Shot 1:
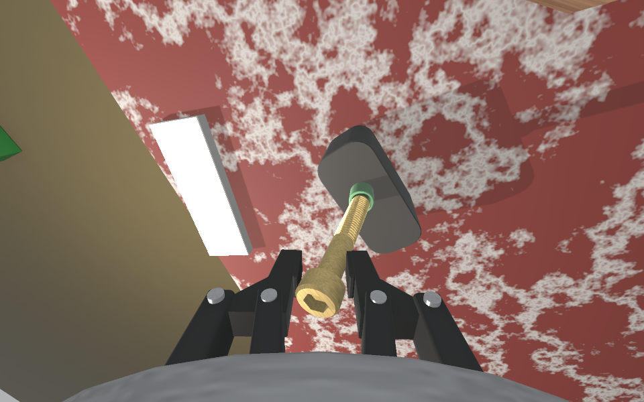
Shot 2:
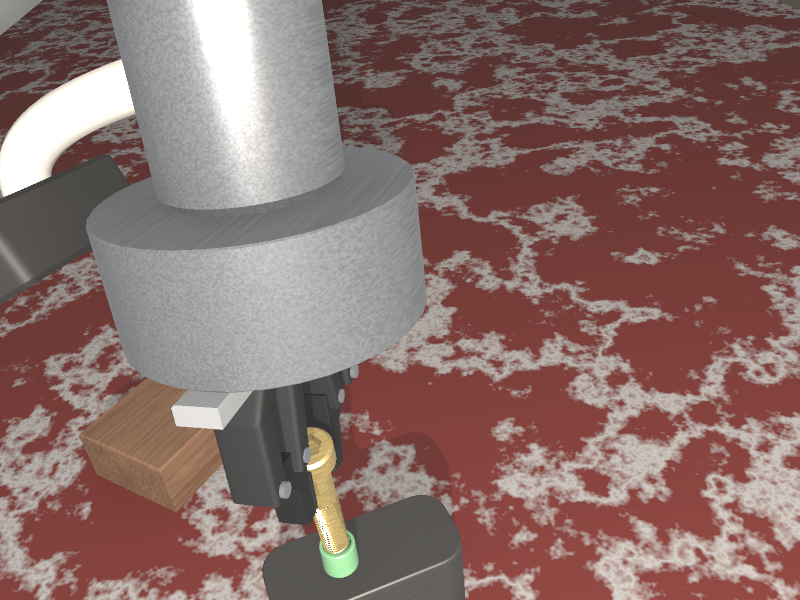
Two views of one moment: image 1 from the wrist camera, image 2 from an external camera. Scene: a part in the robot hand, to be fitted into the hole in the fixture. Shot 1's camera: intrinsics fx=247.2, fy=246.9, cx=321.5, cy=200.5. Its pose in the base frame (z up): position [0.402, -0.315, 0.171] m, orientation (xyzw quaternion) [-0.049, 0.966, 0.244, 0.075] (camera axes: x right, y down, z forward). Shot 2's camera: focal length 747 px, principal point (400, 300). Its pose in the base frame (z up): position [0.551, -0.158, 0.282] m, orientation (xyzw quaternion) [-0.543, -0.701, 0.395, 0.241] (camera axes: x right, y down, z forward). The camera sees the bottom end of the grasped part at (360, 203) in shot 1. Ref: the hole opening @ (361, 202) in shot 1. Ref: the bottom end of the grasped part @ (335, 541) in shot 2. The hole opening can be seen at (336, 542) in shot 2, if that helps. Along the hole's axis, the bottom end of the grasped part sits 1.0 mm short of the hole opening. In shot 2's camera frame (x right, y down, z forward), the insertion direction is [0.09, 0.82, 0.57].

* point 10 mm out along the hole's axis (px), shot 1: (360, 211)
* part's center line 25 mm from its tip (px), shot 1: (348, 231)
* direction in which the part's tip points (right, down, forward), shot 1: [0.35, -0.50, 0.79]
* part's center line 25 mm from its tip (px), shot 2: (326, 508)
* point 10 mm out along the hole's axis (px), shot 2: (332, 525)
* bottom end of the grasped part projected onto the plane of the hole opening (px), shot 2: (336, 543)
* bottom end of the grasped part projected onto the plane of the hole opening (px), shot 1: (360, 202)
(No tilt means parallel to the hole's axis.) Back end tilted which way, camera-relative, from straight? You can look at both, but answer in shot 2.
Toward the camera.
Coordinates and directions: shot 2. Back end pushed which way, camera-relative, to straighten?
Away from the camera.
